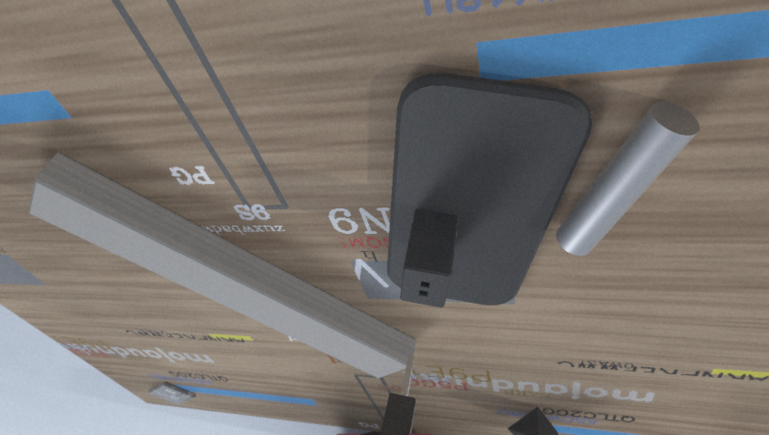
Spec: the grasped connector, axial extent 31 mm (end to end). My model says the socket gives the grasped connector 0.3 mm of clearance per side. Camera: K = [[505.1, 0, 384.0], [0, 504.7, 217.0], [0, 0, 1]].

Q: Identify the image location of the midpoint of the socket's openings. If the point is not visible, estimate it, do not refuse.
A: (424, 289)

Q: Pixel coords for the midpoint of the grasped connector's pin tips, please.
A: (410, 361)

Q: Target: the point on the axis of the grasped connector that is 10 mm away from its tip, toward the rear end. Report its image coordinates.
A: (400, 414)

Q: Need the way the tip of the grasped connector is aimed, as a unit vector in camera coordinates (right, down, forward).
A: [0.21, -0.70, 0.68]

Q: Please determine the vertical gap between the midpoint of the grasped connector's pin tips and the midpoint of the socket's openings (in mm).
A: 17.0 mm

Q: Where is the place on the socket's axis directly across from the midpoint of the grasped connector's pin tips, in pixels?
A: (411, 366)

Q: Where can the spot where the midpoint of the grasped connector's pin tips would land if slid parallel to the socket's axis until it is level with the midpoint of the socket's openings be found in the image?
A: (423, 283)

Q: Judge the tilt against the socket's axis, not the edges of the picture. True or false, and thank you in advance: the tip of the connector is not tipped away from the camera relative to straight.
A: False

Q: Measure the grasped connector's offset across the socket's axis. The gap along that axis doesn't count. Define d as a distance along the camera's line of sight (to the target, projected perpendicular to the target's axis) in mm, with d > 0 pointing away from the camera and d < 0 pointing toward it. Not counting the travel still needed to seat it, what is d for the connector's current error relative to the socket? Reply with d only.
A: -2.0

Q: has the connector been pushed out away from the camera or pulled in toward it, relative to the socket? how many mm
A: pulled in toward the camera, 2.0 mm

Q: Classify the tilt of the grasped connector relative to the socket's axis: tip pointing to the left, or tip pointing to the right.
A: right

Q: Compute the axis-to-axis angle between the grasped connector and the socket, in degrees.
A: 5°
